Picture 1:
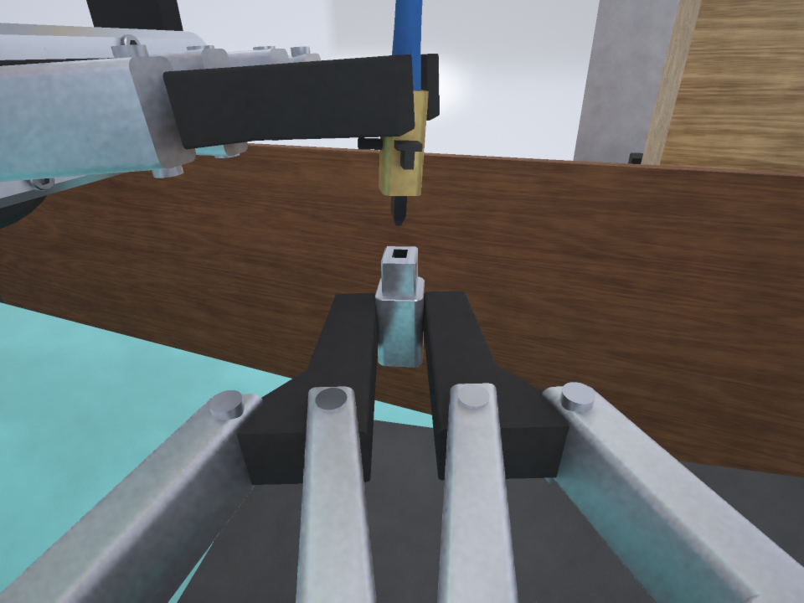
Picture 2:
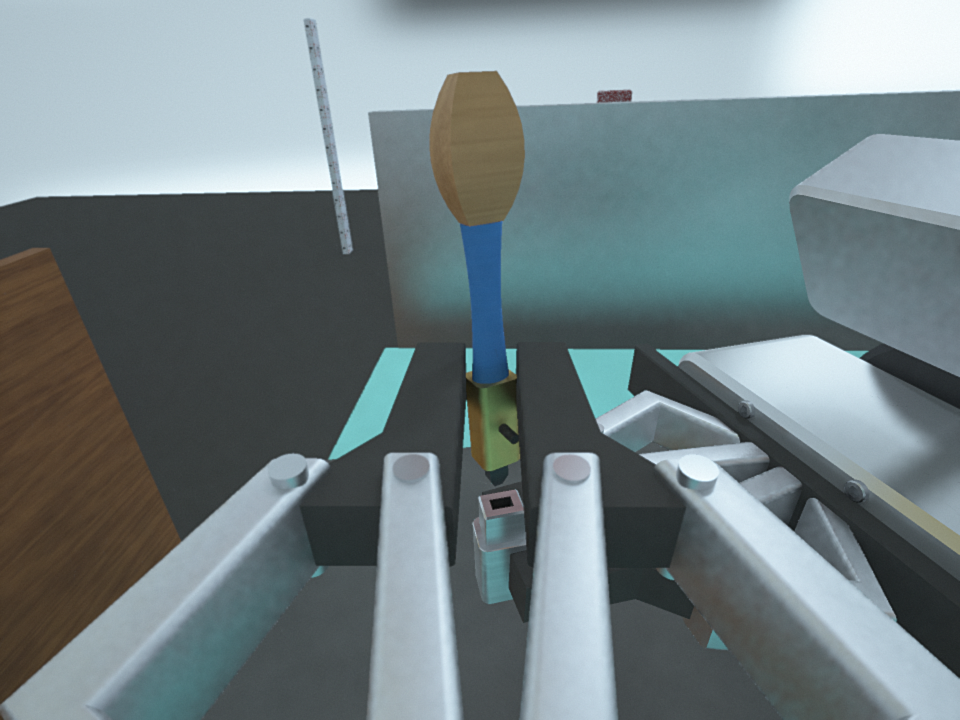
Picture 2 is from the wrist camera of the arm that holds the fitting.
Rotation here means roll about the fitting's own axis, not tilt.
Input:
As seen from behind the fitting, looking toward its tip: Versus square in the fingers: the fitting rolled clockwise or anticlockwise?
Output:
Anticlockwise
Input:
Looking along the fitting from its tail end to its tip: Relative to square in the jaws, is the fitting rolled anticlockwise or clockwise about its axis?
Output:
Anticlockwise
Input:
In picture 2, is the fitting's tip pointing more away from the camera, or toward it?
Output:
Away
